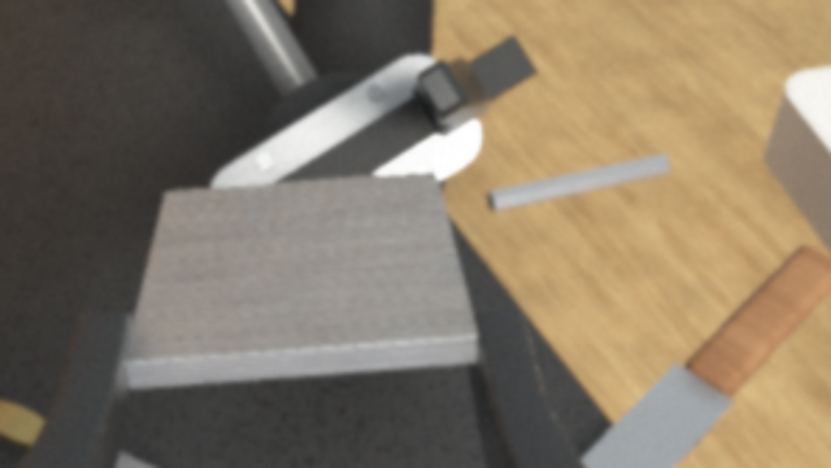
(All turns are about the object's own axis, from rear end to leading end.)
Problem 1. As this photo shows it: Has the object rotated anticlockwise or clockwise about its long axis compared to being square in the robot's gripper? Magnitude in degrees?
5 degrees anticlockwise
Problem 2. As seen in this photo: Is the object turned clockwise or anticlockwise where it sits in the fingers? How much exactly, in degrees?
5 degrees anticlockwise
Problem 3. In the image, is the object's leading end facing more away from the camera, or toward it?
away
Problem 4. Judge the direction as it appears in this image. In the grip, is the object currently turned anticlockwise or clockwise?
anticlockwise
